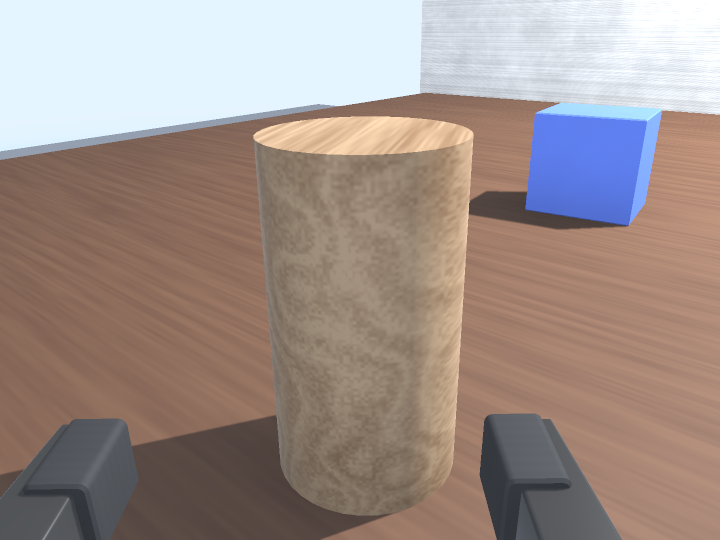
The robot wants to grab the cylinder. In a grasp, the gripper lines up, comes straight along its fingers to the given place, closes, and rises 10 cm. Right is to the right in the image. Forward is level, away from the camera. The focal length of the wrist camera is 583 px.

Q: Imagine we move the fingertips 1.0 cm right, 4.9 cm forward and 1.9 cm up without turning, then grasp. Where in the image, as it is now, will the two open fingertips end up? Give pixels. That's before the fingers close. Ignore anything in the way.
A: (234, 252) and (489, 249)

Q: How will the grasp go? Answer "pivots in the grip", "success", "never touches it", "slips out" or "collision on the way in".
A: success
